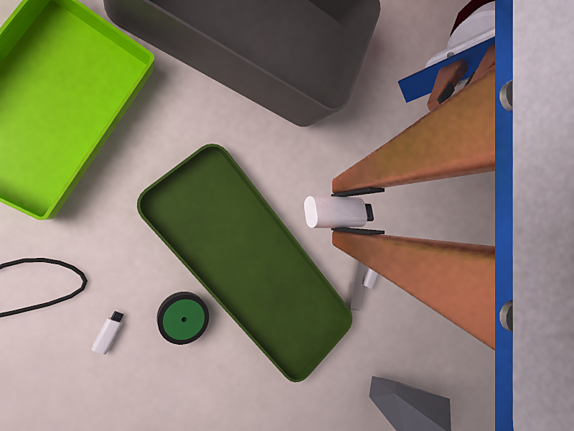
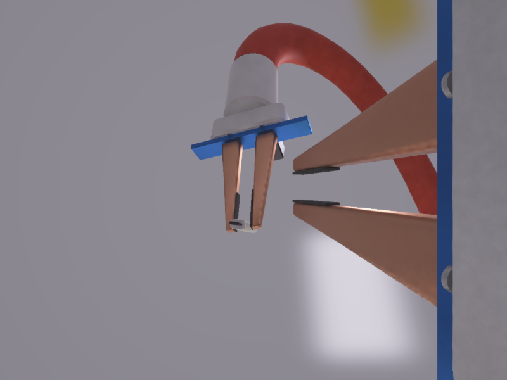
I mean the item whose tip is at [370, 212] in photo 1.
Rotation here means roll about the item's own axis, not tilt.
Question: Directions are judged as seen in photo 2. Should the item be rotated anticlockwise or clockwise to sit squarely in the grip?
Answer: Anticlockwise

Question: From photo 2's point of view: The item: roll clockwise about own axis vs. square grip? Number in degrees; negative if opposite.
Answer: +14
